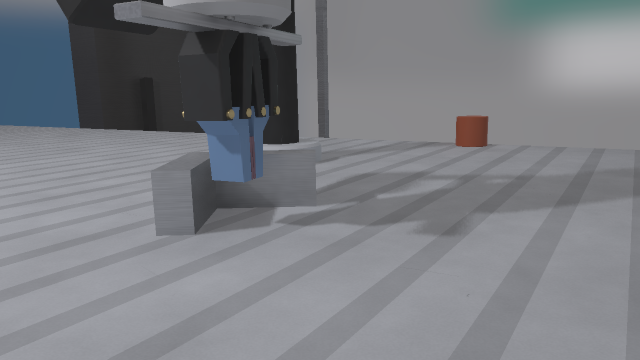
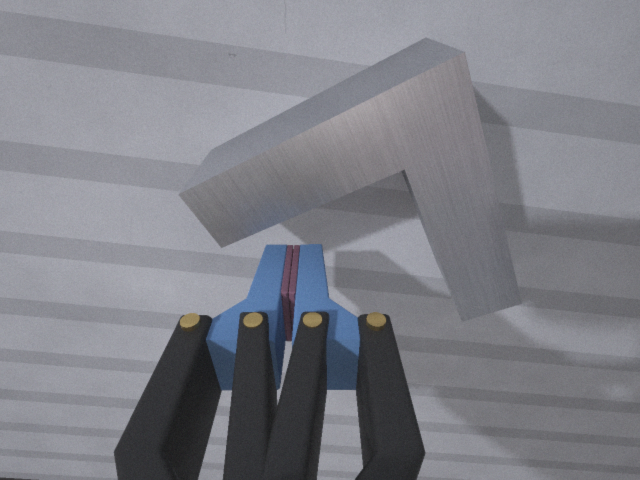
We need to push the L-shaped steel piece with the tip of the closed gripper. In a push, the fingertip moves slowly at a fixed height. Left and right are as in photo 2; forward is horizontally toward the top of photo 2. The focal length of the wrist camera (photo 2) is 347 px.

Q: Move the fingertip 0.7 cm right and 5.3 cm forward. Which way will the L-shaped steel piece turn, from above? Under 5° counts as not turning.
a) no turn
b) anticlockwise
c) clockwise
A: c

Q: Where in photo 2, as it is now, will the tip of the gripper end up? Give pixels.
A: (314, 107)

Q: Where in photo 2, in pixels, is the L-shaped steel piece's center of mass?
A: (385, 178)

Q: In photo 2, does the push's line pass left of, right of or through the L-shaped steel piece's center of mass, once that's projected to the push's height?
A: Left of it

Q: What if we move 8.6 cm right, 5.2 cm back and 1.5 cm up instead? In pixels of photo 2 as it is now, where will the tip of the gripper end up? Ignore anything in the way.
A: (516, 396)

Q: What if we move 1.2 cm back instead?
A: (296, 294)

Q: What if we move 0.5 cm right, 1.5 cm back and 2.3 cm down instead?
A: (312, 262)
